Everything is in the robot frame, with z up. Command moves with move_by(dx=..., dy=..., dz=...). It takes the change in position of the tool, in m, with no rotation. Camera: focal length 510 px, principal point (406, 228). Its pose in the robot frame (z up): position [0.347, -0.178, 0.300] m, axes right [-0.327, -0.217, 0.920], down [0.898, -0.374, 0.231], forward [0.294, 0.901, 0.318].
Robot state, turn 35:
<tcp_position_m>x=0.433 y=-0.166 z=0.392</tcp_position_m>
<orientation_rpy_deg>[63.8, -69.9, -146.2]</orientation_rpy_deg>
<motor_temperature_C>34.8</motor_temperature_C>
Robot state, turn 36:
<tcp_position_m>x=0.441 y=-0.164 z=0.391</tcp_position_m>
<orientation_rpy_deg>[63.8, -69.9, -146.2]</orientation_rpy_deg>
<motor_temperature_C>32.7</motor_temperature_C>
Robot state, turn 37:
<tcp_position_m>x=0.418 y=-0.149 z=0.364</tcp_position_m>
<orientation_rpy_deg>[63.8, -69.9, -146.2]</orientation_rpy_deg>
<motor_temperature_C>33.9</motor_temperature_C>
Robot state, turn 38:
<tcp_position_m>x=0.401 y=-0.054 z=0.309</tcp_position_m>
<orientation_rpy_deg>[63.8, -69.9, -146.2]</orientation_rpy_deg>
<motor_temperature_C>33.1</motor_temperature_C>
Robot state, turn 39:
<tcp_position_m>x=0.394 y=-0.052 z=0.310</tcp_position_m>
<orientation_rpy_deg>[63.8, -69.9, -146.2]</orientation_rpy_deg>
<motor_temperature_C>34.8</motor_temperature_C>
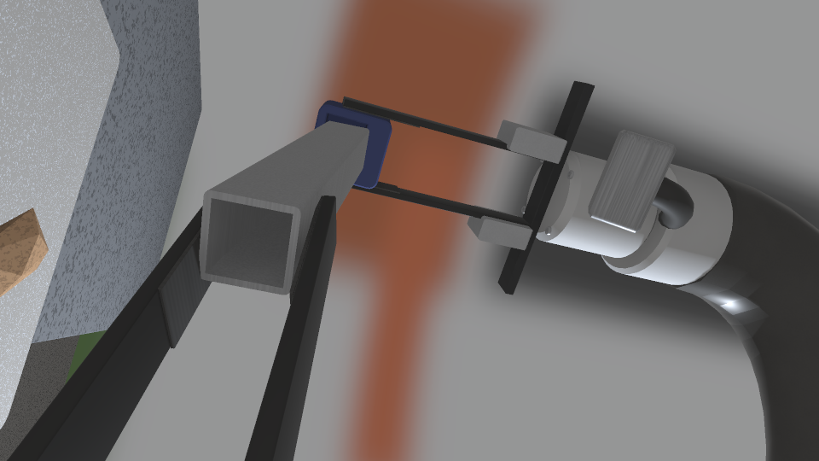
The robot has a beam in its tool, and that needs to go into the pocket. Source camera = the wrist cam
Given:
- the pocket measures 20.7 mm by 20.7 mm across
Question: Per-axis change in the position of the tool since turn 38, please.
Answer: x=-0.007 y=0.002 z=0.001
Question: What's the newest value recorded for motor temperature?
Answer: 34.8 C
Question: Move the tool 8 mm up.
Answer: move_by(dx=0.000, dy=0.000, dz=0.008)
